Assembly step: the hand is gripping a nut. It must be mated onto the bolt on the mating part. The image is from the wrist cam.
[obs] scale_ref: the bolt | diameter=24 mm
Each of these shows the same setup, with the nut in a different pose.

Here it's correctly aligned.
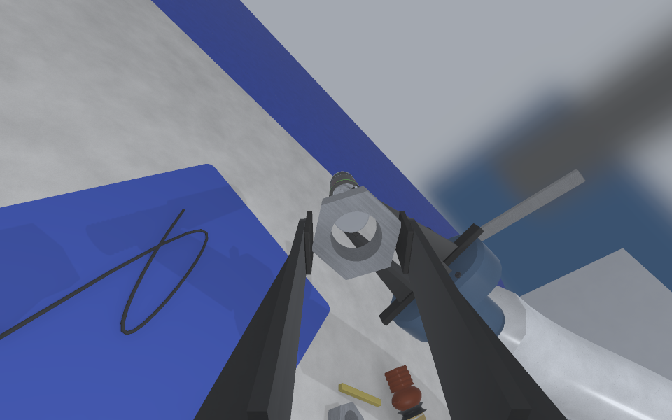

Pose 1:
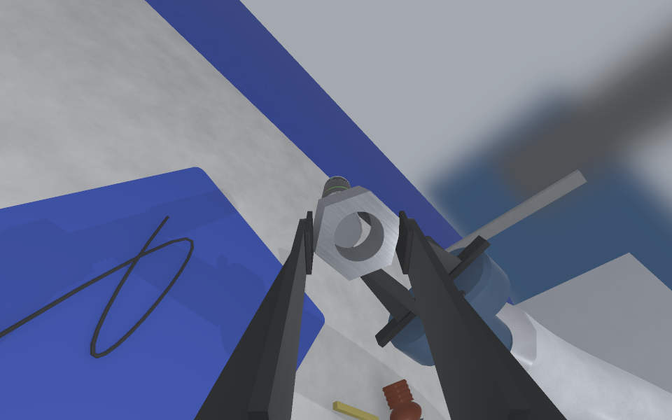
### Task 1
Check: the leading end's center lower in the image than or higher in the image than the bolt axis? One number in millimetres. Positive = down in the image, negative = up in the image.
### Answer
-3.5
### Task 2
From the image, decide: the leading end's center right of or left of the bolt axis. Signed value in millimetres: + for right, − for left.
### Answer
4.3
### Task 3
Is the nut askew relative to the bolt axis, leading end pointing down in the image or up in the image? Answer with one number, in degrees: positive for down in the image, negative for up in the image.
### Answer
-0.6
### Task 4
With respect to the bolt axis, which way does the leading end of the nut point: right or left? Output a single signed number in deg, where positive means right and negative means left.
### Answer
-11.0
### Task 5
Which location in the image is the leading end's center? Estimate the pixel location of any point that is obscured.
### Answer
(349, 226)
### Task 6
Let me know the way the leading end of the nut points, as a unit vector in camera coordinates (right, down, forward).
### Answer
[-0.20, -0.20, 0.96]

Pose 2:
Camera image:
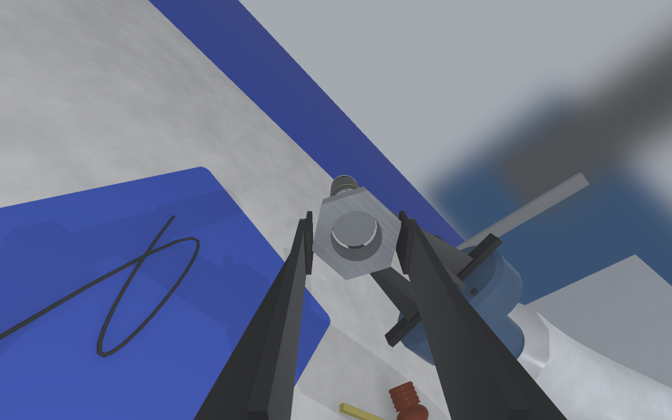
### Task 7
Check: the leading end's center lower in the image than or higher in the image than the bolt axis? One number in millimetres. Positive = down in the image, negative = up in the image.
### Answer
-0.1
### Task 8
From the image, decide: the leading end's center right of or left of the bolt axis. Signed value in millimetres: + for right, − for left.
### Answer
0.0
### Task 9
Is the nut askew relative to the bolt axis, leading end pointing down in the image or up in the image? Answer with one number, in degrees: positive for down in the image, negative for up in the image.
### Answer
0.8
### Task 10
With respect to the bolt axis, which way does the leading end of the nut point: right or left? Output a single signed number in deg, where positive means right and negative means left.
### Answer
0.3
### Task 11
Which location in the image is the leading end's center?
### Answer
(354, 226)
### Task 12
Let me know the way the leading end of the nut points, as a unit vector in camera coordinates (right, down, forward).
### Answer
[0.00, -0.17, 0.99]

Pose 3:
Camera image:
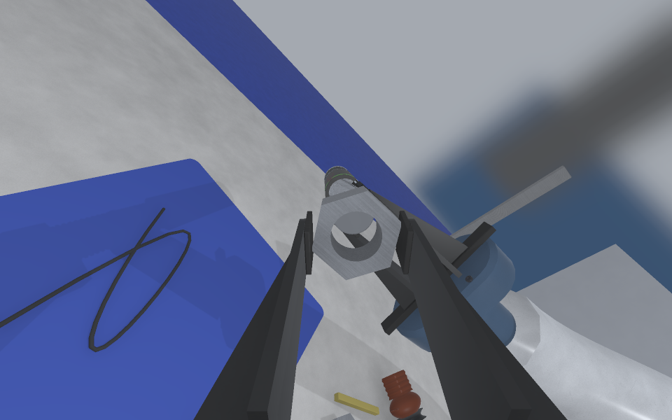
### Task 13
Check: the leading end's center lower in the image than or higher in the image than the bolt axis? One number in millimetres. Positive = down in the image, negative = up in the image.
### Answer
6.0
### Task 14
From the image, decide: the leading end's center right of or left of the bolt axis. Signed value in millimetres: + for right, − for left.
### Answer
0.0
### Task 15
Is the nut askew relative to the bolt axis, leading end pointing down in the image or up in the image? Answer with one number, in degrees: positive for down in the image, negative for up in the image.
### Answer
0.5
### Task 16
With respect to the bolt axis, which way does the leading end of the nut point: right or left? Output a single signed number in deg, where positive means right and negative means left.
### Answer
2.0
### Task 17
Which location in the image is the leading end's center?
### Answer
(353, 226)
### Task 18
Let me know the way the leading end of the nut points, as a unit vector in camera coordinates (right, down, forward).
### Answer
[-0.01, -0.19, 0.98]

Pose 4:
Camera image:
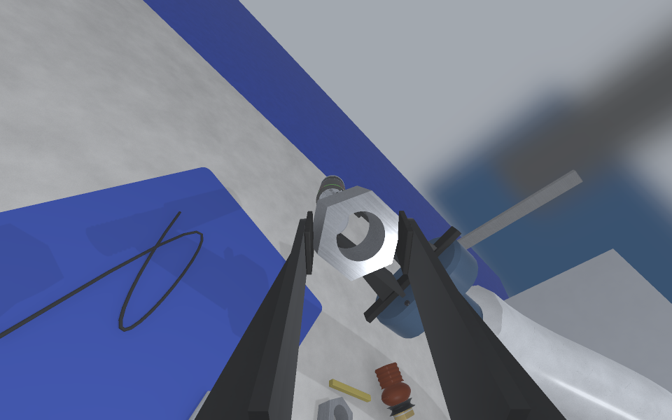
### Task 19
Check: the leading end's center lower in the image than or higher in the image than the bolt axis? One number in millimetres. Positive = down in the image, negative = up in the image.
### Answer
-5.9
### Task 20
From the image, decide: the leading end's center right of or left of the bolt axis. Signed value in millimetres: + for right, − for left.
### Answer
9.1
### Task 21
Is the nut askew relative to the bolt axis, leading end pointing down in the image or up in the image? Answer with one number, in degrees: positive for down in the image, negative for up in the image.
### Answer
-0.1
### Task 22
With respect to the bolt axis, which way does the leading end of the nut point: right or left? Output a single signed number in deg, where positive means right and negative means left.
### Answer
-15.4
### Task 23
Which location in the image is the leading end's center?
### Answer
(347, 226)
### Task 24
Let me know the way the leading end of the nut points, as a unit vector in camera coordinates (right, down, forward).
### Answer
[-0.27, -0.19, 0.94]
